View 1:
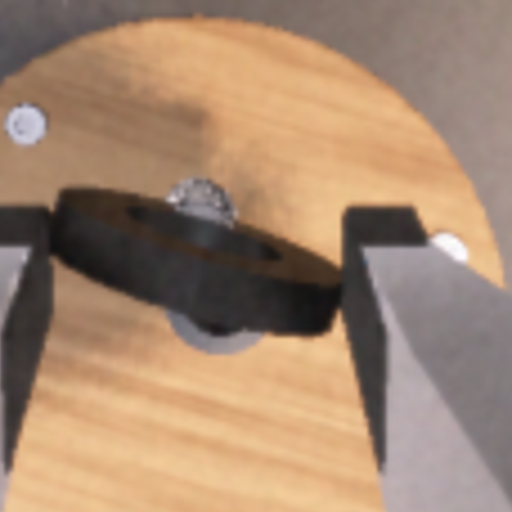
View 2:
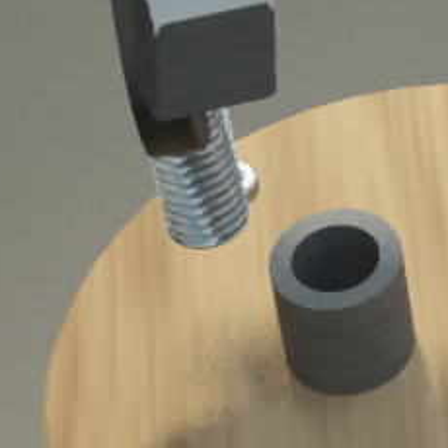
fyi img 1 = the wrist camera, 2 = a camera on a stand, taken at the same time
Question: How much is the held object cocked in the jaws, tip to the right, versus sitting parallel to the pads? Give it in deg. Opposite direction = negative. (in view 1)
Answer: 0
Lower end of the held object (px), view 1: (198, 214)
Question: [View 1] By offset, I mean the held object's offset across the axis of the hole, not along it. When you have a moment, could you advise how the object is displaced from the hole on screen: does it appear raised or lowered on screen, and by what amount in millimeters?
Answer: Raised, 14.4 mm
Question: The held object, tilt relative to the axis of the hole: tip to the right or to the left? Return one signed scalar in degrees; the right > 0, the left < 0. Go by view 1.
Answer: -6
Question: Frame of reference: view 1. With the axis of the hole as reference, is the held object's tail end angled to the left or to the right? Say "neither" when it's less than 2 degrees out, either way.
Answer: Right
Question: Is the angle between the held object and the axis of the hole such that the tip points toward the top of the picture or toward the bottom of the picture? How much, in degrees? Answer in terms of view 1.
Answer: 0 degrees
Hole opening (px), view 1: (220, 299)
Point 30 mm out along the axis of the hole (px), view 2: (306, 85)
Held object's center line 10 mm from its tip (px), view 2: (194, 158)
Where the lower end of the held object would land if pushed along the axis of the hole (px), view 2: (227, 308)
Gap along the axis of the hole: 15.3 mm
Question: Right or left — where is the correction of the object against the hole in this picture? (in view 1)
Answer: Right
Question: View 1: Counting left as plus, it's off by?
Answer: 1.5 mm
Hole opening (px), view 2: (335, 258)
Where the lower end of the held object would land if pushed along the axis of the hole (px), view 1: (209, 198)
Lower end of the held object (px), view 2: (209, 222)
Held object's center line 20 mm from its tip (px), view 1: (197, 239)
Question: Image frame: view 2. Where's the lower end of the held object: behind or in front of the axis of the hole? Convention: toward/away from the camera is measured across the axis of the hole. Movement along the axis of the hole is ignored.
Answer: In front
